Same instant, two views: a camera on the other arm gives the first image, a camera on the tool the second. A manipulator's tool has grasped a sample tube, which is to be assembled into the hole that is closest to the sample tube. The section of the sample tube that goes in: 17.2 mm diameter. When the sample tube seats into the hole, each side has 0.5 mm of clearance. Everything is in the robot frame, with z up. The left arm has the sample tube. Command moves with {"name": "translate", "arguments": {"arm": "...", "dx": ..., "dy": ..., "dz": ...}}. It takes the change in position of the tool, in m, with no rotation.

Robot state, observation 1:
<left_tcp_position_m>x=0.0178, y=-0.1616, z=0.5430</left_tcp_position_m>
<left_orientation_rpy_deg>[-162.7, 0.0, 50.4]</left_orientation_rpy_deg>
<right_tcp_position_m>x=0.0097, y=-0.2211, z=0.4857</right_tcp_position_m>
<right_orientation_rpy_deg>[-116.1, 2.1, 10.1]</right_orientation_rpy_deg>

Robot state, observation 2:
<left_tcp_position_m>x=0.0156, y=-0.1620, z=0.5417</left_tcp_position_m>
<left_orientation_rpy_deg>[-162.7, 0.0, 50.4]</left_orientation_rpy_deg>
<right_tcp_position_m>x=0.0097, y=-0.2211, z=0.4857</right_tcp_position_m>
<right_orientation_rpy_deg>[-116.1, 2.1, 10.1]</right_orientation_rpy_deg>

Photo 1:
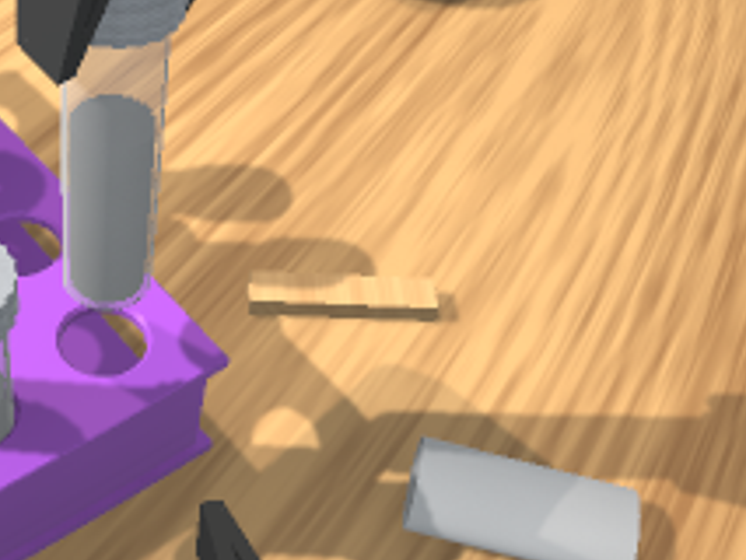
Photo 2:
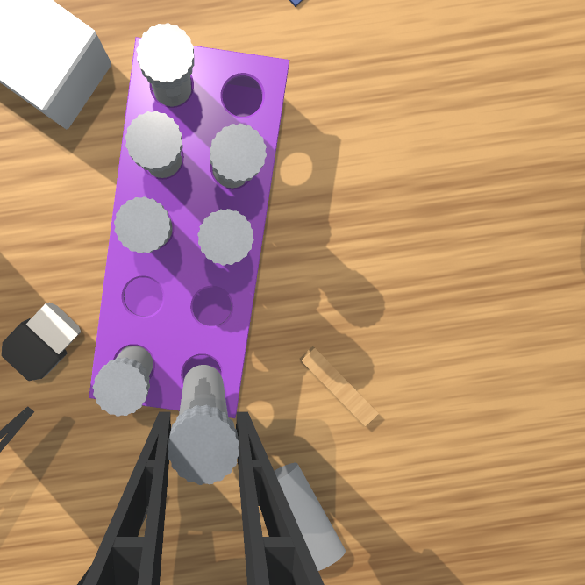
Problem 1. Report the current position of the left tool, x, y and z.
x=0.0156, y=-0.1620, z=0.5417

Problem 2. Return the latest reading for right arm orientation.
[-116.1, 2.1, 10.1]

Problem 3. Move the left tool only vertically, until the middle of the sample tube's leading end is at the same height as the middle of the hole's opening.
{"name": "translate", "arguments": {"arm": "left", "dx": 0.0000, "dy": 0.0000, "dz": -0.0179}}
